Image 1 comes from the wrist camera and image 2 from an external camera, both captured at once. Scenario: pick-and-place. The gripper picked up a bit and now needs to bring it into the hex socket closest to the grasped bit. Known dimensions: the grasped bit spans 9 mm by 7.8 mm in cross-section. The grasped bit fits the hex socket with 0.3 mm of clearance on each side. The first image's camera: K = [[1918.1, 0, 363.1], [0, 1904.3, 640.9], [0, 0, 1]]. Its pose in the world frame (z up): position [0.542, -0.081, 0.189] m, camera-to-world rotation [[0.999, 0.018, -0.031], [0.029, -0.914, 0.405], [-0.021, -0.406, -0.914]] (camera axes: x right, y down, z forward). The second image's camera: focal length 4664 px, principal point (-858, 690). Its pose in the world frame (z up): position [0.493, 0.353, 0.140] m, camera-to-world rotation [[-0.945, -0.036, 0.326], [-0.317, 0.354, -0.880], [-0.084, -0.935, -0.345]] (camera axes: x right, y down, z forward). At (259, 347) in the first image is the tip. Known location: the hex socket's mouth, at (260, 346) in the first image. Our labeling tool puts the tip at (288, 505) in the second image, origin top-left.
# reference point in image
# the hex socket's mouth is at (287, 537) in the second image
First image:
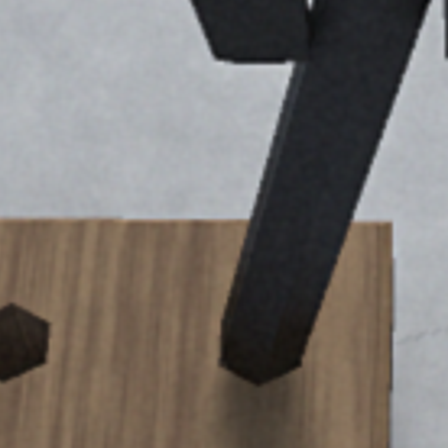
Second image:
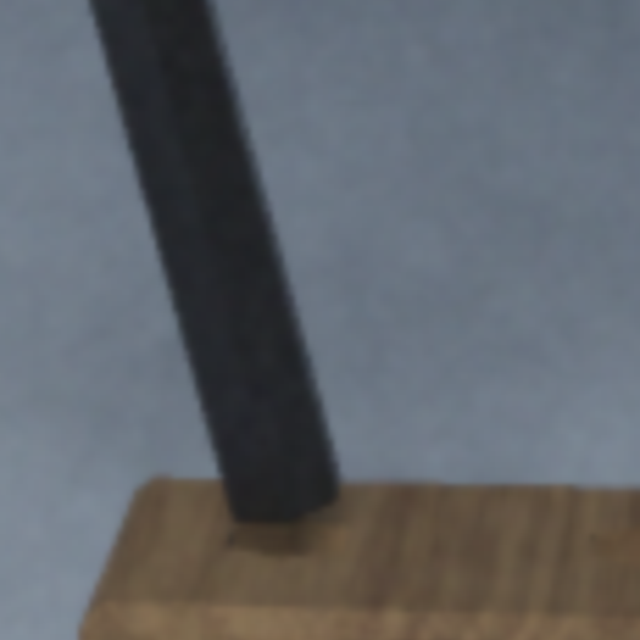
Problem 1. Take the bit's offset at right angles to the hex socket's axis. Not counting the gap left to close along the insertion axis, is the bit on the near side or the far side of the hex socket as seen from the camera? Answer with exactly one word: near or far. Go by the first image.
near
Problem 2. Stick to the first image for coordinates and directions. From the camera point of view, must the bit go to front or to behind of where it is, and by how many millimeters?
To behind, 1.5 mm
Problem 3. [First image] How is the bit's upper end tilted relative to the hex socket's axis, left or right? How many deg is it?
Right, 14 deg
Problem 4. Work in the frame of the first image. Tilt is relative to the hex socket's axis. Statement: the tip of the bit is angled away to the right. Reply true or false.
false
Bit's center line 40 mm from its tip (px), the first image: (345, 77)
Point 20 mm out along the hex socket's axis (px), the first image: (245, 225)
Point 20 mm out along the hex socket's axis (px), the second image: (287, 272)
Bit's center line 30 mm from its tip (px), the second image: (184, 119)
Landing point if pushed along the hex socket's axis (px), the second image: (288, 530)
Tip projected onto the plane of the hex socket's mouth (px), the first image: (260, 358)
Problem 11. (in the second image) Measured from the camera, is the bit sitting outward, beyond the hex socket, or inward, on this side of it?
Outward
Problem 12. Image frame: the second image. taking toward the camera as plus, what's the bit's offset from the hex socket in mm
-1.5 mm
